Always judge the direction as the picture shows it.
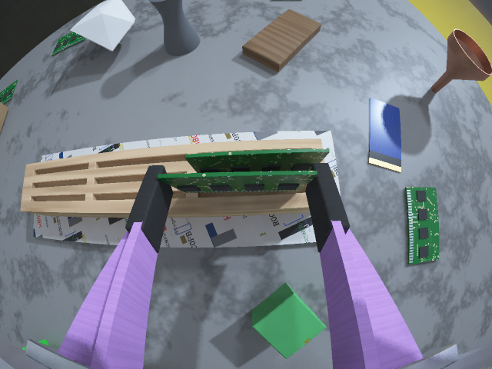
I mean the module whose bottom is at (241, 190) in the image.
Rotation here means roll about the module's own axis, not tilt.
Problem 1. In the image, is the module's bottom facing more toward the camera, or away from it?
Away
